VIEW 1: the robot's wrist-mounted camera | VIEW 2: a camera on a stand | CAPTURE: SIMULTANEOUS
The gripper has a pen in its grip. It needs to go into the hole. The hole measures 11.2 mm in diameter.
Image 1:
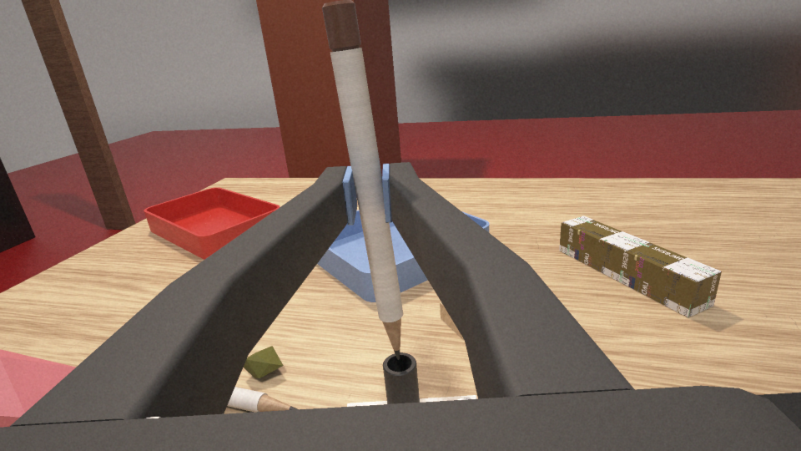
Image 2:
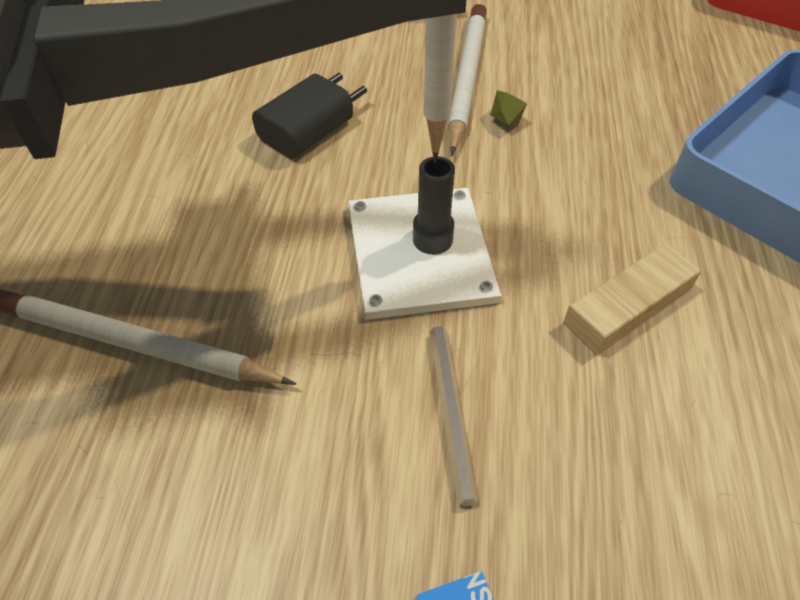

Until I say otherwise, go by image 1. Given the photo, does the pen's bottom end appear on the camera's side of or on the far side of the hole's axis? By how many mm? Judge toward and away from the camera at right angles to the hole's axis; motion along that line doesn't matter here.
0.9 mm to the camera's side

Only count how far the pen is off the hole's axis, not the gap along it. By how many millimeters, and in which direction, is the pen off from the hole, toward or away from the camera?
0.9 mm toward the camera
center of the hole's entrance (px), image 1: (399, 363)
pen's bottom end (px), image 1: (398, 358)
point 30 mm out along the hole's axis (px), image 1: (393, 306)
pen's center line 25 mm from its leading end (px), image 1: (390, 312)
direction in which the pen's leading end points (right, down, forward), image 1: [0.13, 0.91, 0.39]
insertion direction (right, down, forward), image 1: [0.08, 0.92, 0.39]
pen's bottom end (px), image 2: (435, 161)
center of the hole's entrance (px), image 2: (437, 167)
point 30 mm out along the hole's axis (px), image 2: (440, 108)
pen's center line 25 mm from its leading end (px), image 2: (437, 110)
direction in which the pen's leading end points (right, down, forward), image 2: [0.01, 0.64, 0.77]
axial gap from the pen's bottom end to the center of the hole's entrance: 3.2 mm
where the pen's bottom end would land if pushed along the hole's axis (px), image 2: (434, 167)
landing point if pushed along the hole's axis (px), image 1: (399, 364)

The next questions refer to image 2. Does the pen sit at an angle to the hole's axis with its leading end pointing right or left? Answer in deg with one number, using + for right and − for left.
1

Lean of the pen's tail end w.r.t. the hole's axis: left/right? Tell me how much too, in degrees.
1° left
